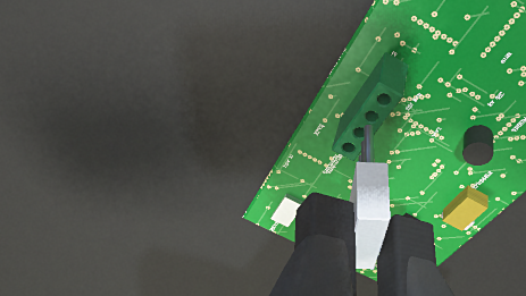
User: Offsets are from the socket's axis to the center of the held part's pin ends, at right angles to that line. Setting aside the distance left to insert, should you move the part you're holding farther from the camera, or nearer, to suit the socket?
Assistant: Nearer

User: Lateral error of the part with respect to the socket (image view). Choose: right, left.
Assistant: Right

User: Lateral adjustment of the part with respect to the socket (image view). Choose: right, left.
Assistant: Left

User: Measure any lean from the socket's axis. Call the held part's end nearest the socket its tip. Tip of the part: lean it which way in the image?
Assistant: Right

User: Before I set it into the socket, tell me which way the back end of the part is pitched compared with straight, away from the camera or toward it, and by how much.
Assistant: Away from the camera by 12.2°

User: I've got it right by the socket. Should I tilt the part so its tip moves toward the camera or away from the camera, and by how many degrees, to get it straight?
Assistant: Tip away from the camera, 12.2°

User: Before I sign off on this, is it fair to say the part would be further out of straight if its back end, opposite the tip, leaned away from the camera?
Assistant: Yes

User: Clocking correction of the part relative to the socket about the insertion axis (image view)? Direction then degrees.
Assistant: CW 22.0 deg

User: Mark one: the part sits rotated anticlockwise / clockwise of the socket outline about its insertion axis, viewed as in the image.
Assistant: anticlockwise

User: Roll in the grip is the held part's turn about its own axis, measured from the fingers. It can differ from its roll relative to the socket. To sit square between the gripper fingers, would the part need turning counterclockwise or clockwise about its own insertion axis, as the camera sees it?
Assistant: Clockwise

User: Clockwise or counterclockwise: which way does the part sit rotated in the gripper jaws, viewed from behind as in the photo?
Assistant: Counterclockwise
